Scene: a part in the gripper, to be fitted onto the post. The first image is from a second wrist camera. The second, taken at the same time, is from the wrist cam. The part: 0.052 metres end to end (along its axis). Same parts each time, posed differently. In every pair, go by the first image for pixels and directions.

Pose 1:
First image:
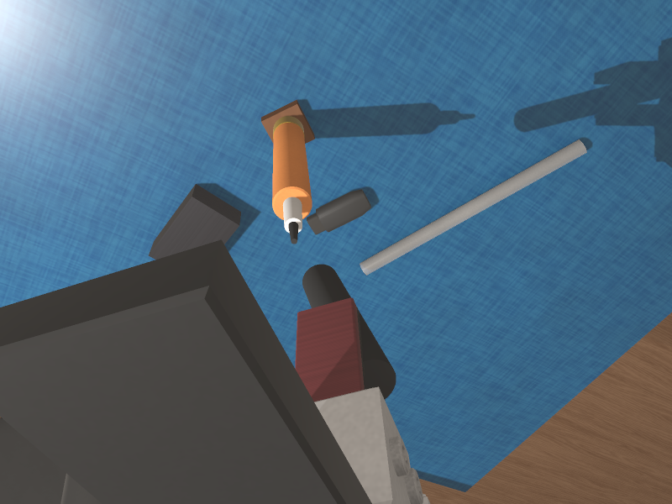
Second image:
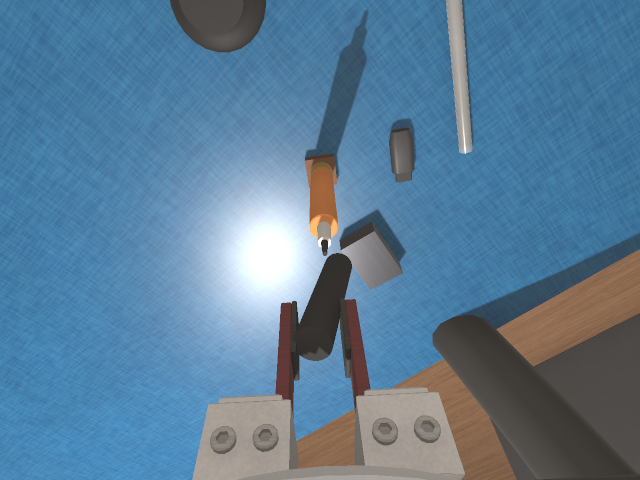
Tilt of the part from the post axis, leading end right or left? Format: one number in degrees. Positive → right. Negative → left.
-8

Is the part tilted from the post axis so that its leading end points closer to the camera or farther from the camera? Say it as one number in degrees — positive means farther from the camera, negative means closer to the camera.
13

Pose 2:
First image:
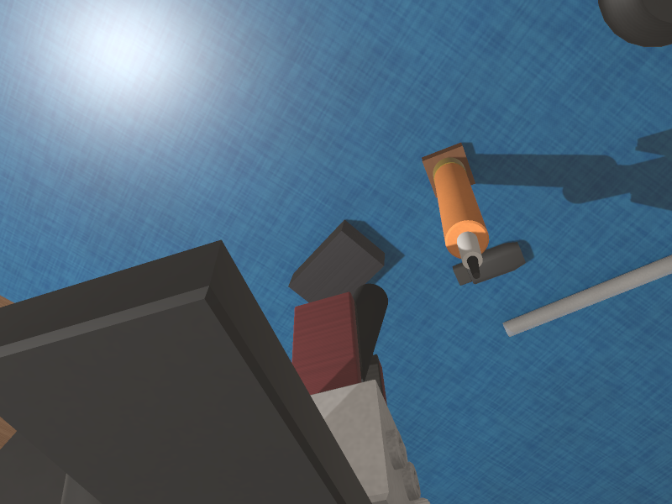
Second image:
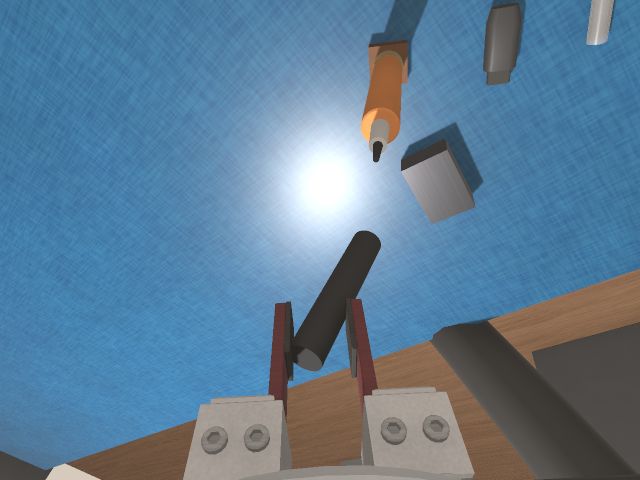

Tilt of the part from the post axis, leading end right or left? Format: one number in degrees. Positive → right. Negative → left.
3

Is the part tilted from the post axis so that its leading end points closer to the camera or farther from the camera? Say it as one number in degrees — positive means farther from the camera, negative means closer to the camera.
14

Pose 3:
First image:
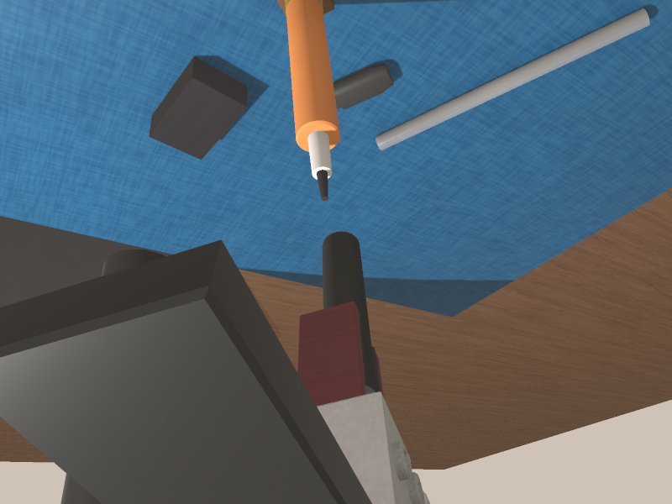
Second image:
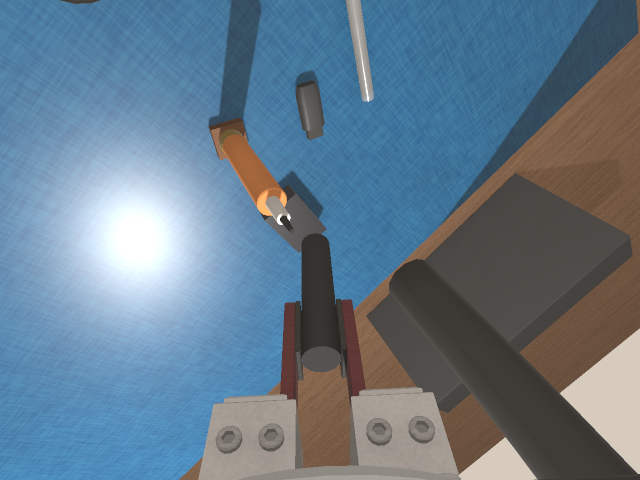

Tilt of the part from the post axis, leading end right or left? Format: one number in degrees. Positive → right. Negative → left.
2

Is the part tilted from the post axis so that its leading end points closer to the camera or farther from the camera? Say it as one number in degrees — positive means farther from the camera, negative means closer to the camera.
22

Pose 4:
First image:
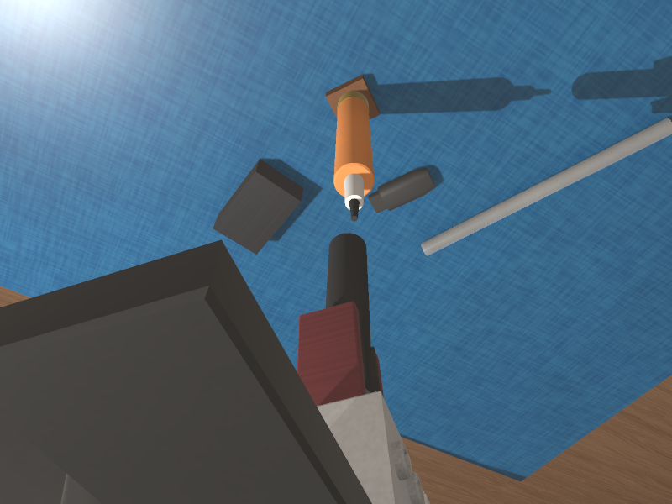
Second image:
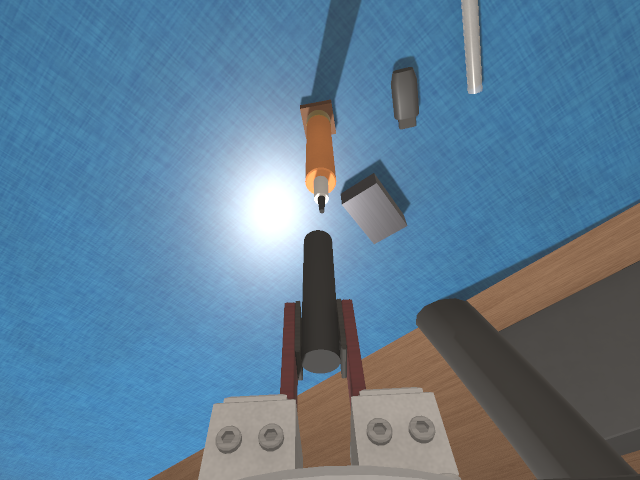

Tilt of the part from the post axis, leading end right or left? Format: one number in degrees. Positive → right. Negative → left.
0

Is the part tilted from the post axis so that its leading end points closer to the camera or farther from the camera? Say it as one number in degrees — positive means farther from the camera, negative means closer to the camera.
0

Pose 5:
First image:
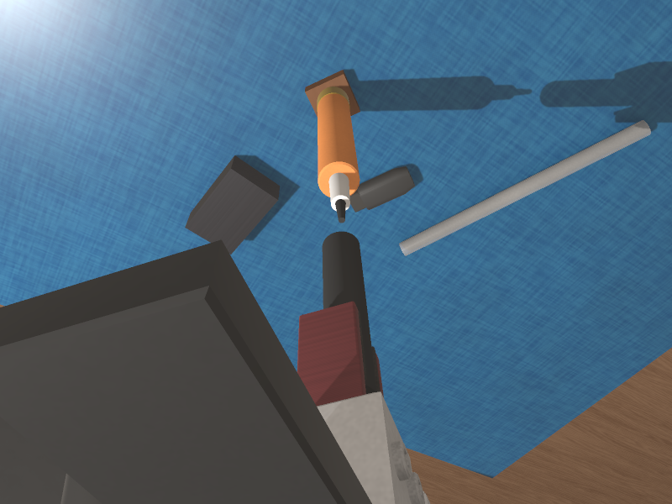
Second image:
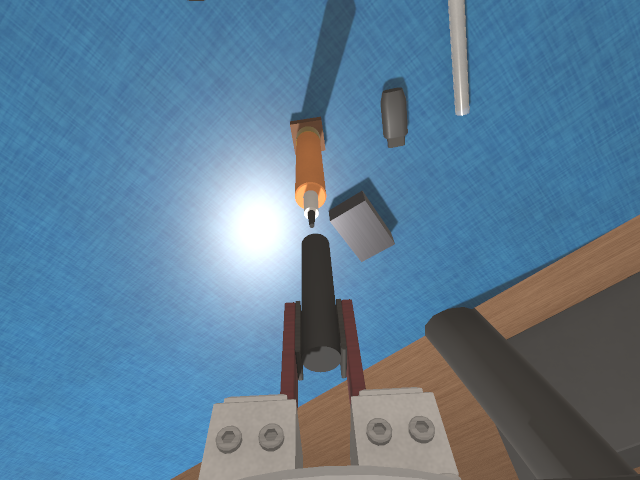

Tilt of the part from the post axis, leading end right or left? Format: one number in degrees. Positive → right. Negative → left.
0

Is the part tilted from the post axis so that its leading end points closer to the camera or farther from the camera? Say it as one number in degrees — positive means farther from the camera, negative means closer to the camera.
0

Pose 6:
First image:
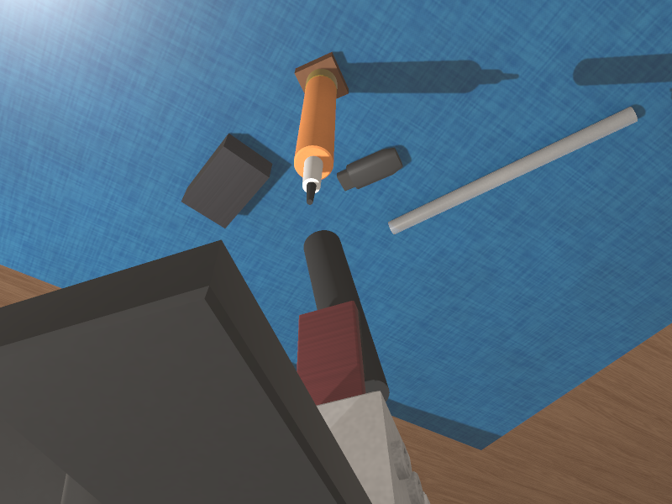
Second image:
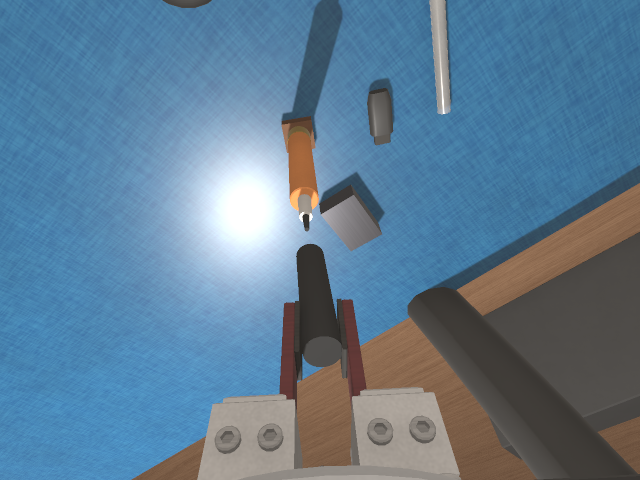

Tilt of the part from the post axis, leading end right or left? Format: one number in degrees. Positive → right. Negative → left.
-11

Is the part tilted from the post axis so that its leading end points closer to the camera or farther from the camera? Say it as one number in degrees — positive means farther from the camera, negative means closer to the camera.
4
